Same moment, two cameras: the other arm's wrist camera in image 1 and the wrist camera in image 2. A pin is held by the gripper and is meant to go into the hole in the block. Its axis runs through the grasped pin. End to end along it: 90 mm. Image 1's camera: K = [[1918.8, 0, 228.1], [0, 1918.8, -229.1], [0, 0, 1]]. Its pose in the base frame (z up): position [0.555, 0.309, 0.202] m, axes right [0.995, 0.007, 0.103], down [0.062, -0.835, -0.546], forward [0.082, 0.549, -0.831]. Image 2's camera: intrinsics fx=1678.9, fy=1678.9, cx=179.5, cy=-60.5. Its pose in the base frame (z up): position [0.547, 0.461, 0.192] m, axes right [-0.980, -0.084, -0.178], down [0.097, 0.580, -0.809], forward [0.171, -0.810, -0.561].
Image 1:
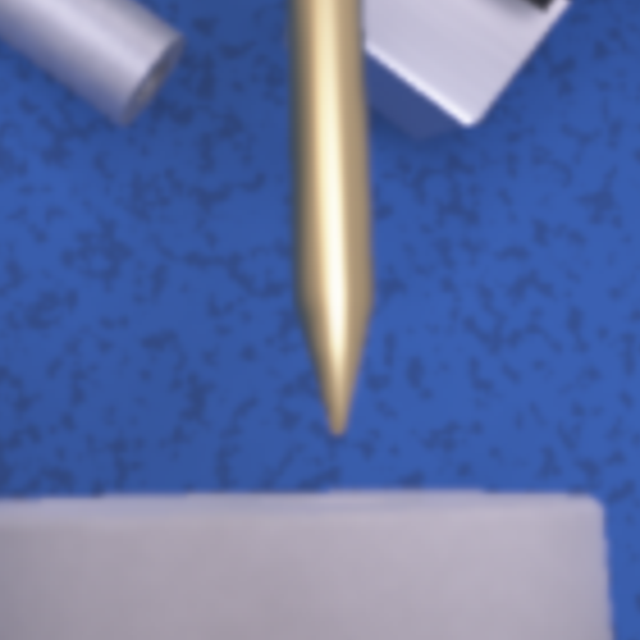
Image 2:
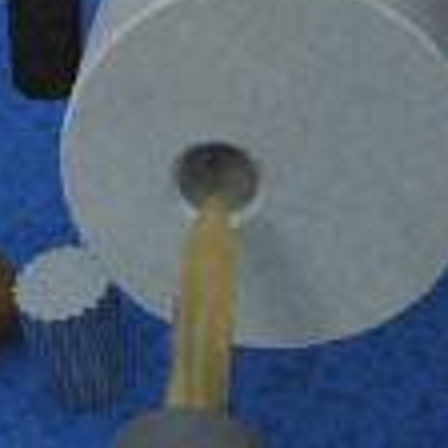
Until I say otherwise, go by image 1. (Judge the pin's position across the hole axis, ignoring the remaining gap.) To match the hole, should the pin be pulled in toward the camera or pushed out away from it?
Pushed out
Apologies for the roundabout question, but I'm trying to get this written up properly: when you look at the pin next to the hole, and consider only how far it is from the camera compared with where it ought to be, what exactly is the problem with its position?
It's too close to the camera
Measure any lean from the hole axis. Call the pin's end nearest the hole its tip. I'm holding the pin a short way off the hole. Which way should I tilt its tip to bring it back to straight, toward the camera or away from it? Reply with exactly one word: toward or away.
away
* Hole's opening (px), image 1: (339, 500)
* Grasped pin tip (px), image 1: (337, 432)
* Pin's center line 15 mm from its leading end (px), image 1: (330, 199)
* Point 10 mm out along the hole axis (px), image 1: (334, 336)
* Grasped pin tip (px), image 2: (215, 191)
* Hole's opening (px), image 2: (217, 185)
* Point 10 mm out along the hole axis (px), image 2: (211, 237)
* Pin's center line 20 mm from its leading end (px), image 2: (201, 336)
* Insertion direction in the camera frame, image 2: [0.08, -0.36, 0.93]
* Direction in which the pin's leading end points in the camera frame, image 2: [0.08, -0.51, 0.86]
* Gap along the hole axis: 4 mm
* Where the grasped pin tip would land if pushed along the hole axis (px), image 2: (217, 170)
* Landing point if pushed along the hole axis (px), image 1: (339, 501)
